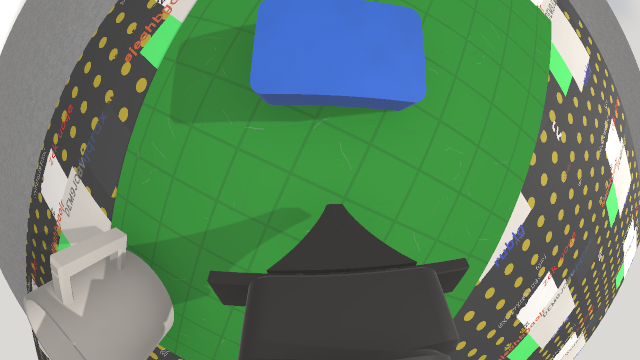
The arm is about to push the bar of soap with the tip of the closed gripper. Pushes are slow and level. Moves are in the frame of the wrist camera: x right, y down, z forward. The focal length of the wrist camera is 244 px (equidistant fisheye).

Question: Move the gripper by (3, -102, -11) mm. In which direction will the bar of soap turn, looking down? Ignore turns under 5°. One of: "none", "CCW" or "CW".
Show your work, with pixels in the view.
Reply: The push goes from (334, 208) to (338, 33).
In the view, it goes mostly up.
The center of mass is at (339, 52).
The push's line passes through the center of mass.
Pushing up, through the center of mass, slides it with almost no turn.
Answer: none

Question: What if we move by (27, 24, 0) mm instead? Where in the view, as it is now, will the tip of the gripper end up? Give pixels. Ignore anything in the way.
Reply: (379, 248)
